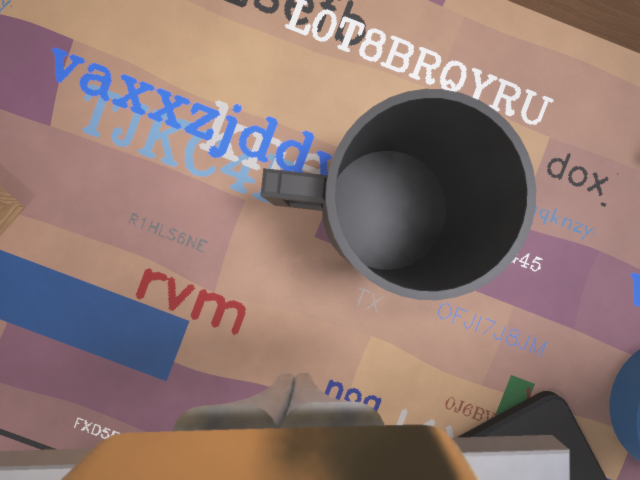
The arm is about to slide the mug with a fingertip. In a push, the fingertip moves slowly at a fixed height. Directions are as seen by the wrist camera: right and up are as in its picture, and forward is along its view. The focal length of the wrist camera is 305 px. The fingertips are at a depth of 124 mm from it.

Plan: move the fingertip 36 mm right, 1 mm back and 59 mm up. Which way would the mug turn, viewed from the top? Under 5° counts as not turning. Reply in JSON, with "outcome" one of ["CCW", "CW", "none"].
{"outcome": "none"}
